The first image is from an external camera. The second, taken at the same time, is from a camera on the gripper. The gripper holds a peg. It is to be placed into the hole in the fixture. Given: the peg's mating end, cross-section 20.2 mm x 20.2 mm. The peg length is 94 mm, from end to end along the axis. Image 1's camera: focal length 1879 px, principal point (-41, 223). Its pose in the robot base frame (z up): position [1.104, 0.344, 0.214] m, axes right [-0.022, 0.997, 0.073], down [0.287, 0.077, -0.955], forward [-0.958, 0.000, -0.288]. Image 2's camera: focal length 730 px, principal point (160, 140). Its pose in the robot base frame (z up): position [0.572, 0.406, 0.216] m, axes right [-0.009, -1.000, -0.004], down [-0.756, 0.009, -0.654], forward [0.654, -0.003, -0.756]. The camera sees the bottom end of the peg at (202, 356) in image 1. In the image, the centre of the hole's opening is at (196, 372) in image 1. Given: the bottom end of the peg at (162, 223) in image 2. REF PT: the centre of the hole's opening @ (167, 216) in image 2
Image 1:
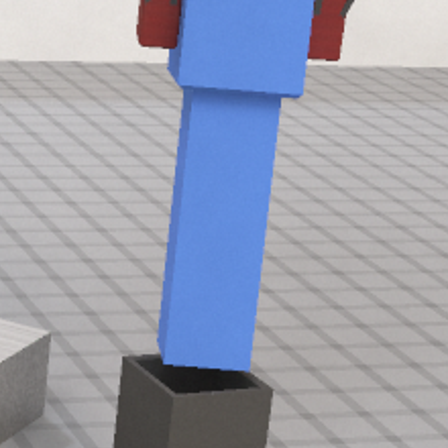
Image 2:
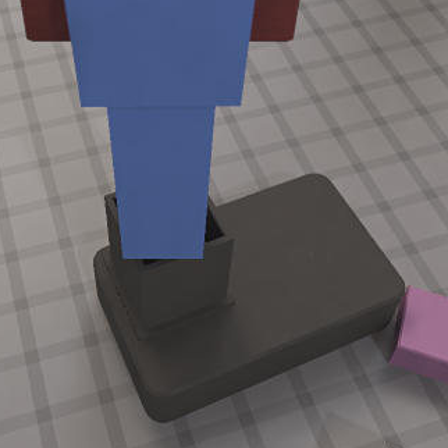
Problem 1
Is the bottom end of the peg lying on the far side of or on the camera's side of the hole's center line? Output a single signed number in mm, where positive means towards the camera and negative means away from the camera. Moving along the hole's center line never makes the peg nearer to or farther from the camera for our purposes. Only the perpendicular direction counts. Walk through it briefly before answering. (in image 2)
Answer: Image 2: leading end at (162, 223), hole at (167, 216)
Image 1: leading end at (202, 356), hole at (196, 372)
Let g be the gap along the axis, d the offset away from image 2's camera, and s the offset to the right in image 2
s ≈ -1.3 mm
In image 2 it looks -1.9 mm out along the axis: 0.57 g + 0.82 d = -1.9
In image 1 it looks 4.1 mm out along the axis: 0.94 g - 0.35 d - 0.04 s = 4.1
Solving: g = 2.7 mm, d = -4.2 mm
Answer: 4.2
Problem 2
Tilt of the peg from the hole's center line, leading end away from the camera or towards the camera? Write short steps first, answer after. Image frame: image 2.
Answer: Leading end at (162, 223)
50 mm back along its center line: (161, 103)
If it were straight, that would be at (162, 88)
The difference has a component of 14.2 px towards the camera
At about 3.45 px/mm, that's 14.2 / 3.45 = 4.1 mm
Its upper end leans asin(4.1 / 50) = 5° that way, so its leading end points away from the camera
Answer: Away
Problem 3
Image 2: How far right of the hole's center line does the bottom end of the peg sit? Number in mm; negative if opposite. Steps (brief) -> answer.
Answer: Leading end at (162, 223), hole at (167, 216)
Gap along the axis ≈ 2.7 mm
Pushed straight in, it lands at (162, 229)
Its miss has a component of 4.9 px left
Scale that way ≈ 3.76 px/mm
Offset = 4.9 / 3.76 = 1.3 mm
Answer: -1.3
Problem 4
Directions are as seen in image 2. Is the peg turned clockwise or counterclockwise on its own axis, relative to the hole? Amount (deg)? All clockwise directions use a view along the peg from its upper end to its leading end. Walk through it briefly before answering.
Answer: Across its leading end, its midline runs from (124, 224) to (201, 223)
Matched to the hole, that would run from (126, 237) to (197, 210)
So it's rolled about 23° clockwise
Answer: Clockwise, 23°
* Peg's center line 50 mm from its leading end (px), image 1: (225, 151)
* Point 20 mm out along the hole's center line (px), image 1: (206, 293)
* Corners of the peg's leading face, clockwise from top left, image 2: (125, 191), (200, 190), (202, 258), (123, 258)
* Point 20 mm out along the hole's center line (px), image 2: (168, 169)
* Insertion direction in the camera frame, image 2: [0.00, 0.65, 0.76]
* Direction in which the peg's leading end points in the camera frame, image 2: [0.01, 0.59, 0.81]
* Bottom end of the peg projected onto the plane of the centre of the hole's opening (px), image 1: (200, 366)
